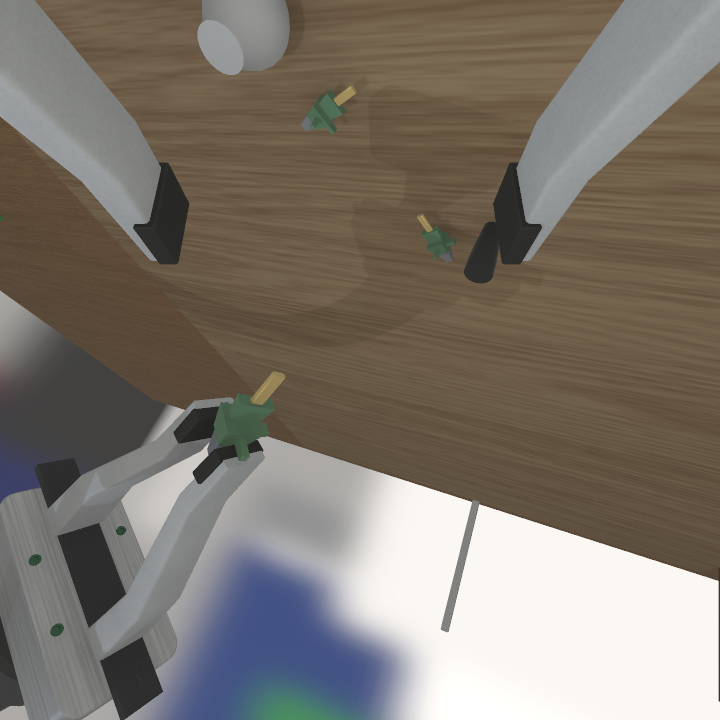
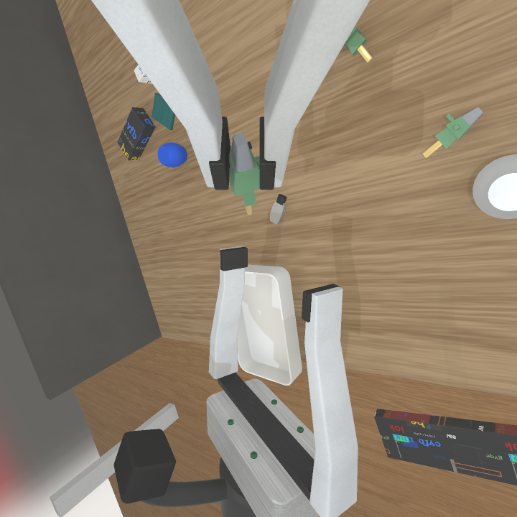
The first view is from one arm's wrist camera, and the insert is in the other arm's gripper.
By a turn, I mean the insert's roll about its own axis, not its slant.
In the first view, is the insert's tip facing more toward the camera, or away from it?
Toward
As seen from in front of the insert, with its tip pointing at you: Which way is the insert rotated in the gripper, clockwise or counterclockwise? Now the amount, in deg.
18 degrees clockwise
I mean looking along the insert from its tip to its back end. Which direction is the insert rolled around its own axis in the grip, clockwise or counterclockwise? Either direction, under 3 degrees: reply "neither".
Clockwise
